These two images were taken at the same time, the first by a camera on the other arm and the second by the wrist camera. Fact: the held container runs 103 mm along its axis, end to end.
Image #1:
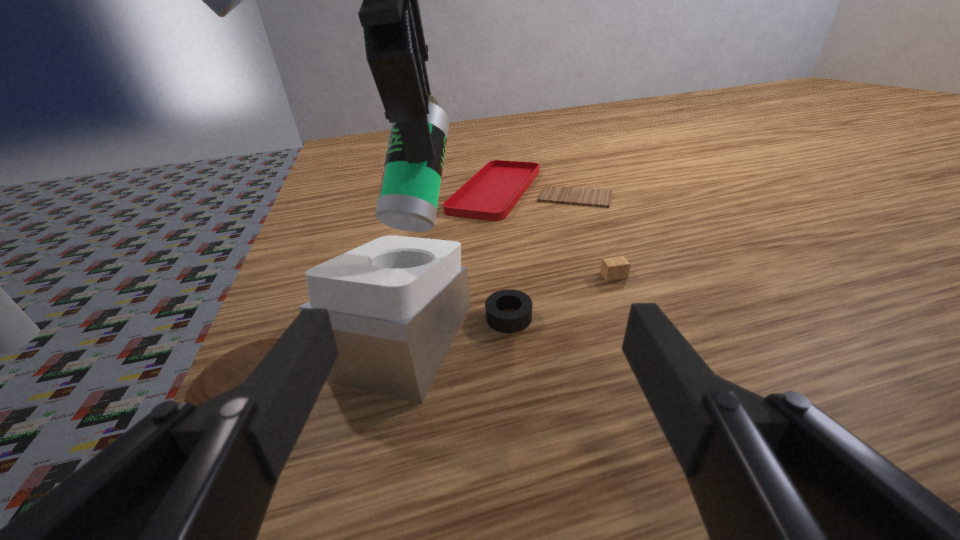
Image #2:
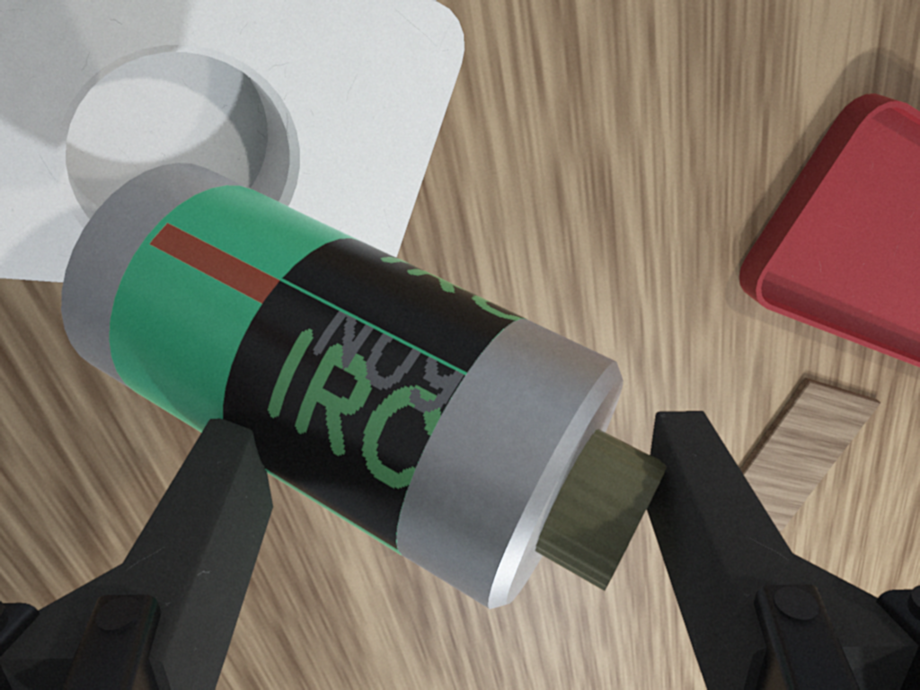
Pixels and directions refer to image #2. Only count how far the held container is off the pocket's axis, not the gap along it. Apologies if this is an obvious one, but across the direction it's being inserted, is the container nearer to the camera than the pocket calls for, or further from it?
further
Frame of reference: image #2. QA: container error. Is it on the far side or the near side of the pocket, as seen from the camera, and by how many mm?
Far side, 2 mm
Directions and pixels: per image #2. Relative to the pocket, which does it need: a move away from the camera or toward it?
toward
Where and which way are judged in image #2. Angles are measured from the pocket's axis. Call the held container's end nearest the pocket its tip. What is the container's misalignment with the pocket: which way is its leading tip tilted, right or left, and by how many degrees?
Left, 27 degrees
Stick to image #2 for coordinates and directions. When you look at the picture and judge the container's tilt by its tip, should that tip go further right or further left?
The tip should go further right.
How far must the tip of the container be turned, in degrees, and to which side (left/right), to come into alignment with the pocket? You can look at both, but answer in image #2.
27 degrees, right
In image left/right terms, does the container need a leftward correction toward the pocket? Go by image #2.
No
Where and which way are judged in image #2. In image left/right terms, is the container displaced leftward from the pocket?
Yes
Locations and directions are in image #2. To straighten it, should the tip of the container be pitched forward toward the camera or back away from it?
The tip should be pitched back away from the camera.
